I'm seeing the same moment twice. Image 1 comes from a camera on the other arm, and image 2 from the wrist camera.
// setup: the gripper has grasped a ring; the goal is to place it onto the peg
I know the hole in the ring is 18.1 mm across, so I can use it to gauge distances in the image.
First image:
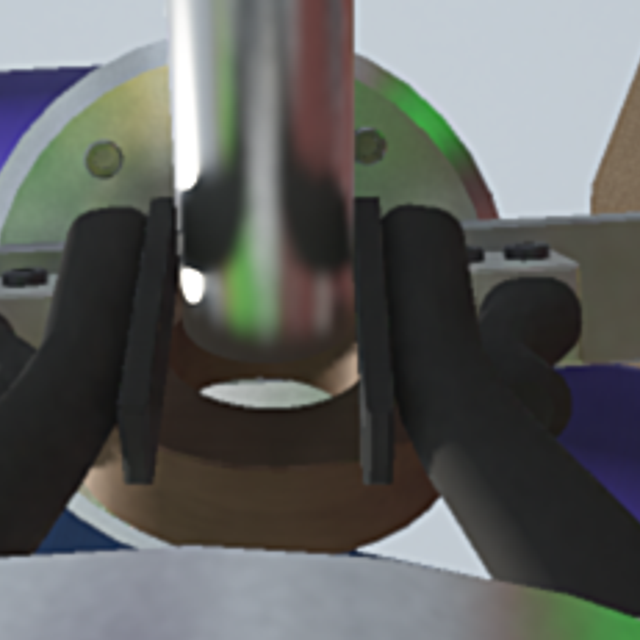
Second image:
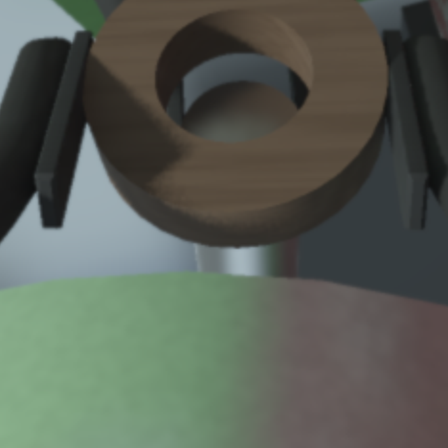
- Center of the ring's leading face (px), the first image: (267, 348)
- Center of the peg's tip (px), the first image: (268, 316)
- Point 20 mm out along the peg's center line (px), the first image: (274, 500)
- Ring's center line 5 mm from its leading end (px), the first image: (266, 395)
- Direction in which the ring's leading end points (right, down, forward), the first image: [0.03, -0.90, -0.44]
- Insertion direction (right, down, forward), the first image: [-0.03, -0.90, -0.43]
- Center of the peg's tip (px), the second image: (242, 132)
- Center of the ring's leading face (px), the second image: (239, 115)
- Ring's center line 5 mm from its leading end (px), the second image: (236, 92)
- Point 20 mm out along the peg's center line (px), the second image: (237, 36)
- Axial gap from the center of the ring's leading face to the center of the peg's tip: 3 mm
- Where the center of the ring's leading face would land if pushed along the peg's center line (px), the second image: (240, 127)
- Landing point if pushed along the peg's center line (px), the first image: (266, 320)
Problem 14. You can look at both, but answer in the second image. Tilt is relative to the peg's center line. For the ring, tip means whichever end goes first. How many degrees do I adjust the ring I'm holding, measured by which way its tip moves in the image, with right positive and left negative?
-3°
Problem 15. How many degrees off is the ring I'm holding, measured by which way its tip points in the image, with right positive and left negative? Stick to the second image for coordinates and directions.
3°
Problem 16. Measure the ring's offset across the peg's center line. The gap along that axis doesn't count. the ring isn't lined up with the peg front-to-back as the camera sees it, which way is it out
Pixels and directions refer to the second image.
back, away from the camera
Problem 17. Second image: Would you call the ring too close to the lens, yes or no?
No
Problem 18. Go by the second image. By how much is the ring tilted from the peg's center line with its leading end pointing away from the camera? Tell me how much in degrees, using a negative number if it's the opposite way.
0
